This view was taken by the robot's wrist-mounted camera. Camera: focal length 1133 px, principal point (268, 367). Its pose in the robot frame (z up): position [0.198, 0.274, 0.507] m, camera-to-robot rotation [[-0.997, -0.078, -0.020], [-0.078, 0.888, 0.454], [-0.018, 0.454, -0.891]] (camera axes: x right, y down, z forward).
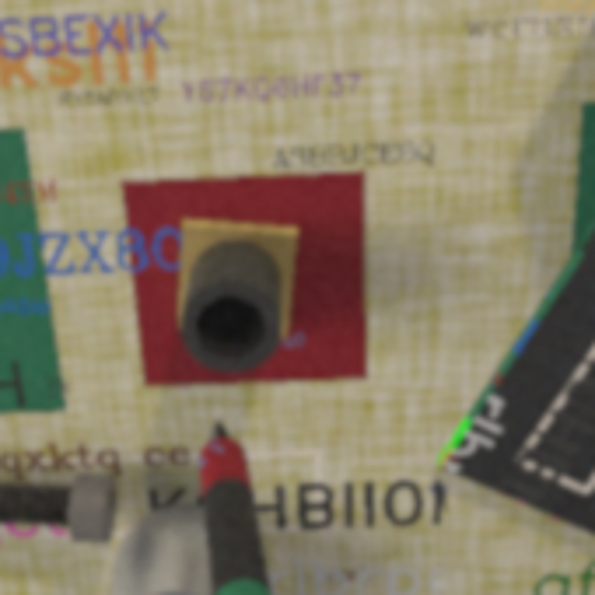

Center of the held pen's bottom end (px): (217, 421)
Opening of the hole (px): (230, 328)
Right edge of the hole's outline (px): (265, 332)
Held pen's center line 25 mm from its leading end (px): (226, 487)
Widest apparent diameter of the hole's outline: 70 px
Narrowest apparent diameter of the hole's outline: 63 px
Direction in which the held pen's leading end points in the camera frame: [-0.10, -0.41, 0.91]
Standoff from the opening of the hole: 40 mm
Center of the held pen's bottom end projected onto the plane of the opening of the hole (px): (228, 330)

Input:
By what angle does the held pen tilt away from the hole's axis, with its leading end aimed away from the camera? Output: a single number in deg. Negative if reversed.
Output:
3.7

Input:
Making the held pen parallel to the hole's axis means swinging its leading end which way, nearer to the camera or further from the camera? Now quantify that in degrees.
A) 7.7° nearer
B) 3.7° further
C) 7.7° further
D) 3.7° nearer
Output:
D

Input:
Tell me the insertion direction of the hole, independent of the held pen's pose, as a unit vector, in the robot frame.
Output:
[0.00, 0.00, -1.00]

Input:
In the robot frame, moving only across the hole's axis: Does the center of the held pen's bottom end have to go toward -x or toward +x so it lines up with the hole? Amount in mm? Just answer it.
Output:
1 mm -x

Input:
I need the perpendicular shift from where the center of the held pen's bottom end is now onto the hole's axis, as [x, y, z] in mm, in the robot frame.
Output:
[-0.6, -0.7, 0.0]

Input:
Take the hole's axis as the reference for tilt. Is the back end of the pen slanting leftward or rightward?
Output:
It slants rightward.

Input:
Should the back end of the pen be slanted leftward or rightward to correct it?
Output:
It should be slanted leftward.
